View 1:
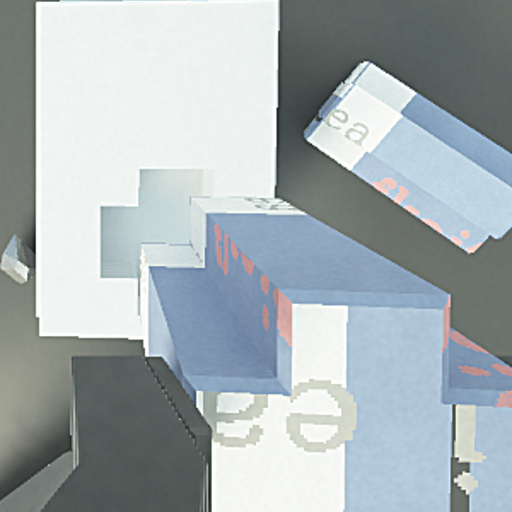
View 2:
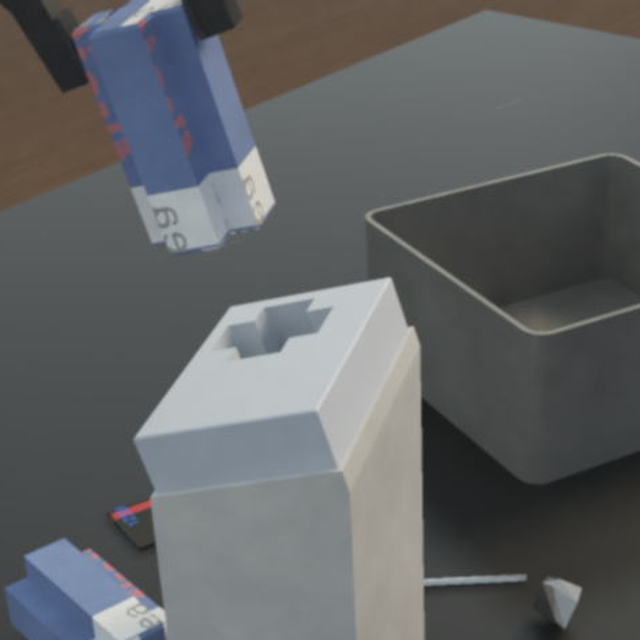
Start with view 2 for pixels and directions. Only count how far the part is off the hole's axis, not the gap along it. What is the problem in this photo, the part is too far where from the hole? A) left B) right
A

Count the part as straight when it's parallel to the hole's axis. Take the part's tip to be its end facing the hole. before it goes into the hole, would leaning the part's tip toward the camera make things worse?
no

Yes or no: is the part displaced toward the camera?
No

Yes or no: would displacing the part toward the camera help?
Yes

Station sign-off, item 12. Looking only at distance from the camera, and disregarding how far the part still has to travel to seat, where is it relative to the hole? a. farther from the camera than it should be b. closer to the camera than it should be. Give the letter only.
a
